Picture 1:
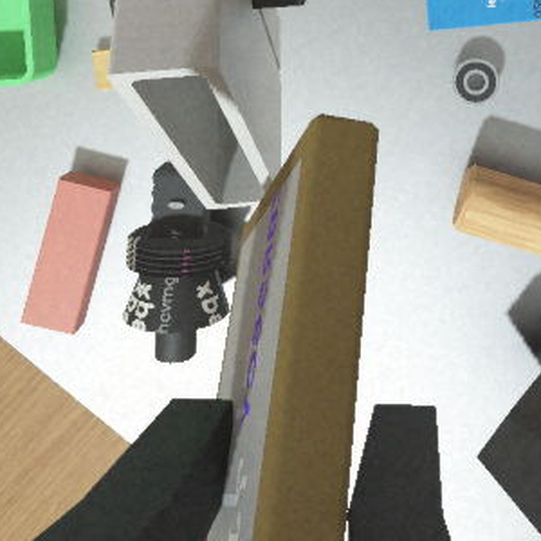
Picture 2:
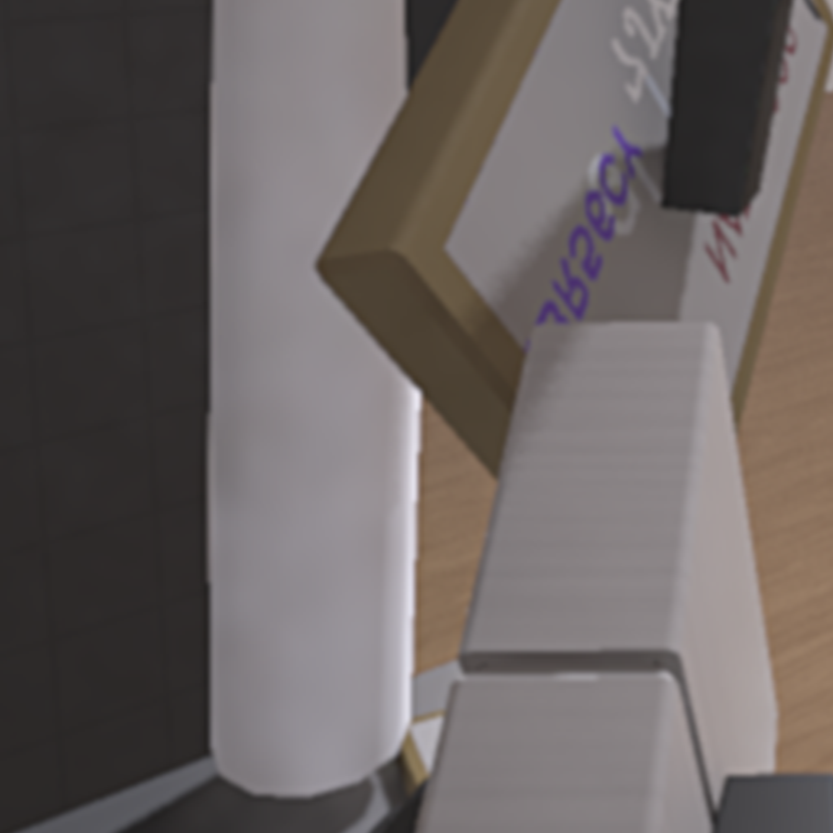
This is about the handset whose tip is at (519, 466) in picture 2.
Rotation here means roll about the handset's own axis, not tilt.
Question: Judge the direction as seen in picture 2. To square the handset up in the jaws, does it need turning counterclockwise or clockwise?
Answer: clockwise
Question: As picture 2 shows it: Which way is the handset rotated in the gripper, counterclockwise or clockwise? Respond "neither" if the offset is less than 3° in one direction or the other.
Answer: counterclockwise
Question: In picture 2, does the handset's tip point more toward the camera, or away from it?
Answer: toward
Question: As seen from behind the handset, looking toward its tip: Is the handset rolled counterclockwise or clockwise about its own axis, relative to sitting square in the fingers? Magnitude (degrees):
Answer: clockwise, 22°
